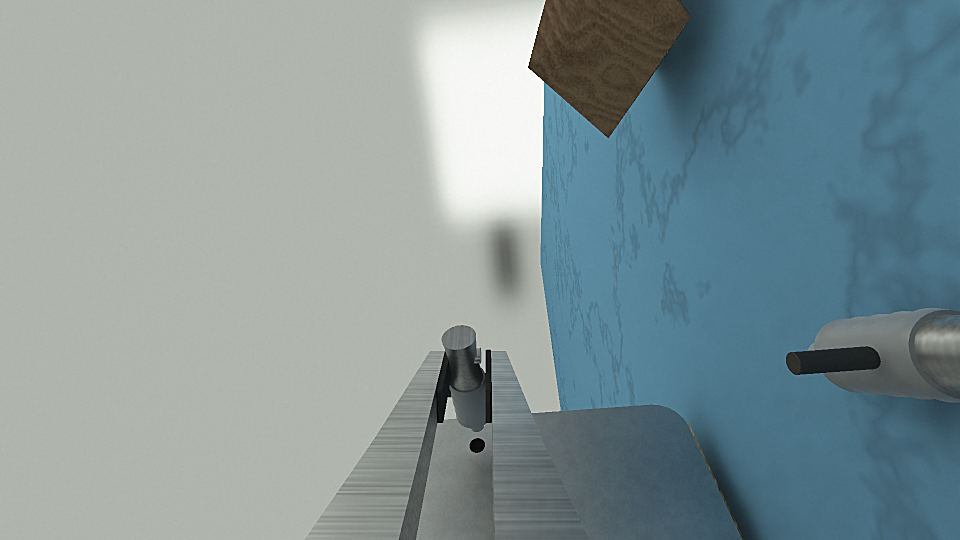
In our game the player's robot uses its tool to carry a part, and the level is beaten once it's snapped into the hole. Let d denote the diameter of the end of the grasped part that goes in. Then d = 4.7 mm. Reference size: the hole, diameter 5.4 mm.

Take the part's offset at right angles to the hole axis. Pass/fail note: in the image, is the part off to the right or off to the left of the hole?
Off to the right
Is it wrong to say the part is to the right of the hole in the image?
No
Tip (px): (477, 426)
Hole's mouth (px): (477, 445)
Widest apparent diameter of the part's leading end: 15 px
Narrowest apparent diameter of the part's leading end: 12 px
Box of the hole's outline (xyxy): [469, 438, 485, 452]
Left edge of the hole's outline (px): (469, 447)
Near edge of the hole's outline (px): (478, 452)
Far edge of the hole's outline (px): (475, 438)
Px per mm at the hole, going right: 3.0
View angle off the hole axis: 34 degrees
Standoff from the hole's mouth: 9 mm
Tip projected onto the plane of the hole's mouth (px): (480, 442)
